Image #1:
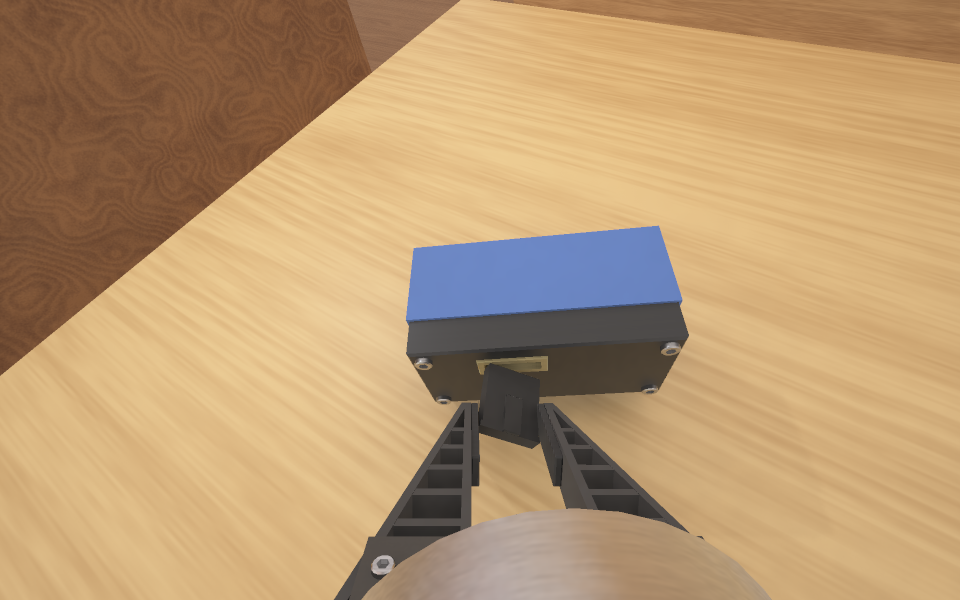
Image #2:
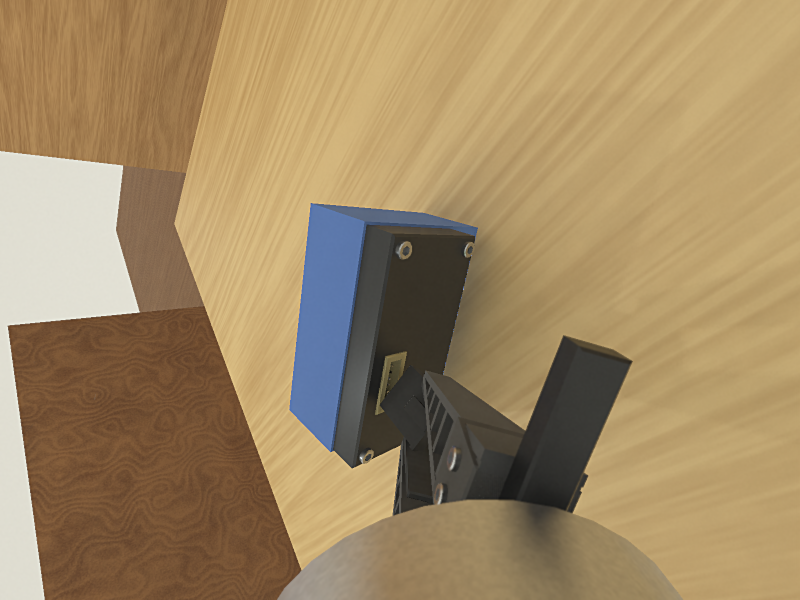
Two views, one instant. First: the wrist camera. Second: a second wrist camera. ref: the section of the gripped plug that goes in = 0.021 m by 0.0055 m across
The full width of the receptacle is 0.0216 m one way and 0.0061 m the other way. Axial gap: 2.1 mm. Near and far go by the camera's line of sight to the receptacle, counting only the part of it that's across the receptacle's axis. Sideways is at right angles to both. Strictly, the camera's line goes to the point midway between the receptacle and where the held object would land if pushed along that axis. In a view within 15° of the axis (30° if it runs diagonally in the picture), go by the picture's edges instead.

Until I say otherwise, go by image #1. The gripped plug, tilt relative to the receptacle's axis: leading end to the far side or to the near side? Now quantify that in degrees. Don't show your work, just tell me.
Far side, 9 degrees
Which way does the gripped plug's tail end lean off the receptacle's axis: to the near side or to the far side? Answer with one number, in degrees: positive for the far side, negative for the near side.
-9
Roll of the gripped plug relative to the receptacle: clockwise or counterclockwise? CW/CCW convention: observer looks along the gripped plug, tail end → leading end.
Clockwise
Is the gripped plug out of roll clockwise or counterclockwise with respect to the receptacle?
Clockwise
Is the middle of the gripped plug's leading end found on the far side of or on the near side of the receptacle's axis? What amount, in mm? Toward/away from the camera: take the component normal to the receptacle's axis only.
Far side, 1.8 mm
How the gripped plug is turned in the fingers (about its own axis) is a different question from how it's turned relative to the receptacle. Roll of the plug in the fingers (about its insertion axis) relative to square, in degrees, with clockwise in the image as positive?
21°
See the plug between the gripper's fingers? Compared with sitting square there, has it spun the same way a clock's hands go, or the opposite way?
It has spun the same way as a clock's hands, by 21°.
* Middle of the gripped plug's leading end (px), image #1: (512, 374)
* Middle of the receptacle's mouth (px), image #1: (512, 367)
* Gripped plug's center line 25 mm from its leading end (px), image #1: (507, 435)
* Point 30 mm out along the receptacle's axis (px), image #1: (516, 446)
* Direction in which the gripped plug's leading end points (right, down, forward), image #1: [0.12, -0.73, 0.67]
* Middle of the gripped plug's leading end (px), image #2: (398, 386)
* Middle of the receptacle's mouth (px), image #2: (392, 383)
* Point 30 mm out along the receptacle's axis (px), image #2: (447, 422)
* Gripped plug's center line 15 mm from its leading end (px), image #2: (419, 409)
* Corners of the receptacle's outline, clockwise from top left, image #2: (391, 362), (401, 359), (393, 404), (382, 408)
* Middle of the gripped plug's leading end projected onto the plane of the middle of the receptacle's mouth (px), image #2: (395, 383)
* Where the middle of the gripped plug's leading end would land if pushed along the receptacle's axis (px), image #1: (512, 369)
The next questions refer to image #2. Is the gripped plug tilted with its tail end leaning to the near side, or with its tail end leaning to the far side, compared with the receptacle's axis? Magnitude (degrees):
Near side, 4 degrees
